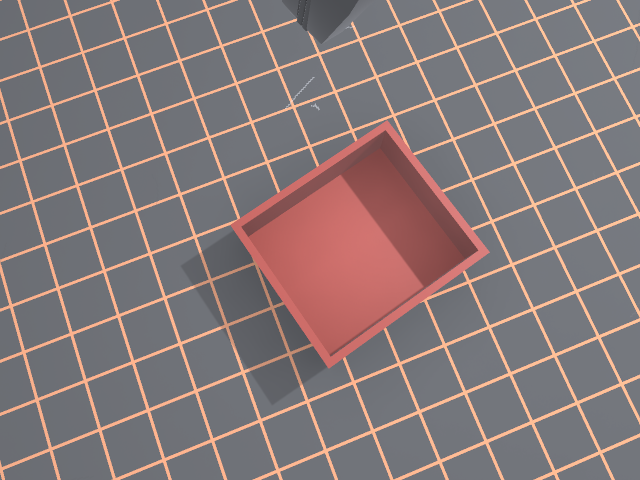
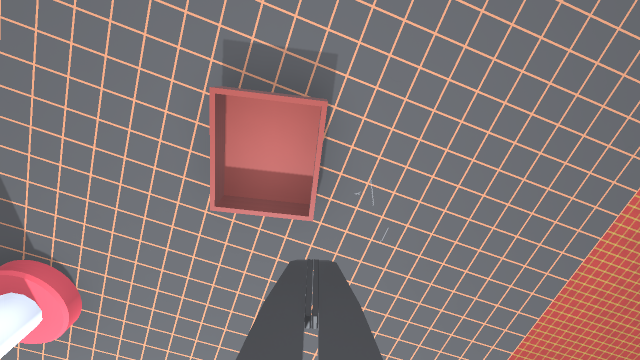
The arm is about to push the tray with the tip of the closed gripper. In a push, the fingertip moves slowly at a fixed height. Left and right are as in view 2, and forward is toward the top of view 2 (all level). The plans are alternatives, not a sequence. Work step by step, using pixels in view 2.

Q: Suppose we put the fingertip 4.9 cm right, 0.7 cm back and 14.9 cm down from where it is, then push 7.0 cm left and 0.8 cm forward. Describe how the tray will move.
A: Center of mass: (269, 153)
Path: (373, 167) to (291, 158)
Looking along the push, its line passes 0.1 cm left of the center of mass.
That leaves almost no lever to turn it.
Answer: It slides along with almost no turn.

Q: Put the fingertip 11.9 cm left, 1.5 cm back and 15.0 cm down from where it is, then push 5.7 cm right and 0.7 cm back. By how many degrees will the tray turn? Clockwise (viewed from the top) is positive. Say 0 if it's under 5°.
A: Center of mass: (269, 153)
Path: (179, 176) to (245, 184)
Looking along the push, its line passes 3.0 cm right of the center of mass.
Pushing on the right turns it counterclockwise.
Answer: -24

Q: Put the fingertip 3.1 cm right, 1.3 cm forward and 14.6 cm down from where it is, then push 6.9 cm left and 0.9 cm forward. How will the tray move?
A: Center of mass: (269, 153)
Path: (353, 145) to (269, 134)
Looking along the push, its line passes 1.7 cm right of the center of mass.
Pushing on the right turns it counterclockwise.
Answer: It slides, and turns counterclockwise by about 15° (seen from above).

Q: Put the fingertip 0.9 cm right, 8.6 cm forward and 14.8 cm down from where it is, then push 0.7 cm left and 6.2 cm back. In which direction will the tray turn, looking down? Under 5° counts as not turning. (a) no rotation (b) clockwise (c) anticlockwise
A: Center of mass: (269, 153)
Path: (327, 49) to (317, 131)
Looking along the push, its line passes 3.9 cm left of the center of mass.
Pushing on the left turns it clockwise.
Answer: b

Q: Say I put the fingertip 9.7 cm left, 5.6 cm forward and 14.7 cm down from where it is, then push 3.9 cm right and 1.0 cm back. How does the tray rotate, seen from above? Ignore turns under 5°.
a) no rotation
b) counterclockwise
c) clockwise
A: Center of mass: (269, 153)
Path: (191, 90) to (243, 103)
Looking along the push, its line passes 3.6 cm left of the center of mass.
Pushing on the left turns it clockwise.
Answer: c

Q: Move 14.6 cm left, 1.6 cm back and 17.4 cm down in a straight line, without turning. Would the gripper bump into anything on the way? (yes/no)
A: Path of the gripper's tip: (313, 265) to (161, 169)
Height above the table: 16.0 cm to -1.4 cm
After 20.8 cm, a finger hits the table at (166, 176).
Answer: yes
